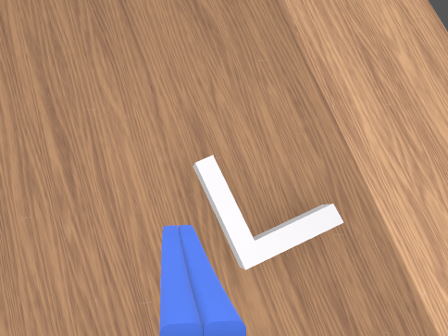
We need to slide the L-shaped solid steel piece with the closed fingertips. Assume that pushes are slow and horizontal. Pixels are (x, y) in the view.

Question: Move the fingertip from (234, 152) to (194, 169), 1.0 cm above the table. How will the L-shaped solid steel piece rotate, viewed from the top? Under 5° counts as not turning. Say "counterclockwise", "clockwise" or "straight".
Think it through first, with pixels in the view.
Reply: In the view, it goes mostly left.
The center of mass is at (256, 219).
The push's line passes above the center of mass.
Pushing left, above the center of mass, turns it counterclockwise.
Answer: counterclockwise
